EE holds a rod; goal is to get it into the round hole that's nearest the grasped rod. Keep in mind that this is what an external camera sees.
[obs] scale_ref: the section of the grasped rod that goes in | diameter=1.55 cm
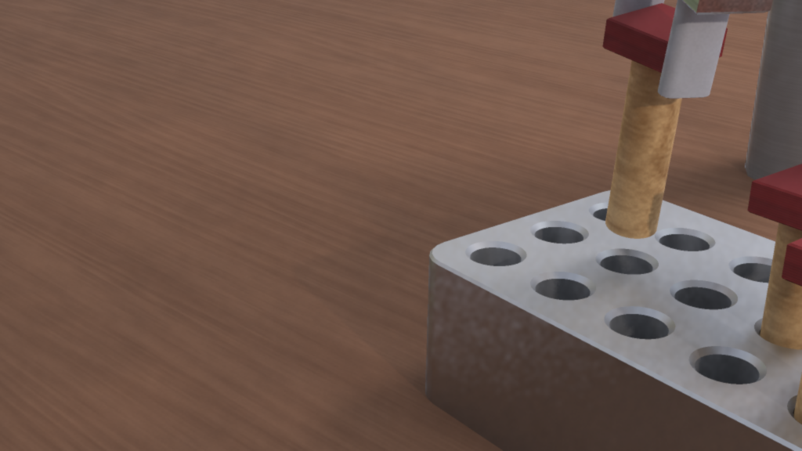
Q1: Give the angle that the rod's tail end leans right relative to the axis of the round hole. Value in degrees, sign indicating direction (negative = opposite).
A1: 3
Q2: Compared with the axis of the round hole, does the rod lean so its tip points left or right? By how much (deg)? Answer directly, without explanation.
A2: 3 deg left
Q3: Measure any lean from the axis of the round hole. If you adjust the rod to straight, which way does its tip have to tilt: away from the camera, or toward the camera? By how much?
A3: Toward the camera, 8 degrees
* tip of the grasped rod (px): (631, 225)
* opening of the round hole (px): (627, 261)
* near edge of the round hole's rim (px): (625, 271)
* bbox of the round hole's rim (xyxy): [600, 250, 653, 272]
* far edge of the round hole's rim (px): (628, 251)
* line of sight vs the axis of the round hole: 66 deg
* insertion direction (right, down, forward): [-0.02, 0.92, 0.39]
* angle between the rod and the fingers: 3 deg
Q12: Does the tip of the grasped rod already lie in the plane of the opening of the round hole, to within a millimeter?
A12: no
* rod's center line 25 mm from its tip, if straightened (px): (639, 147)
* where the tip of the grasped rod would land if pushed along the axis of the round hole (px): (627, 261)
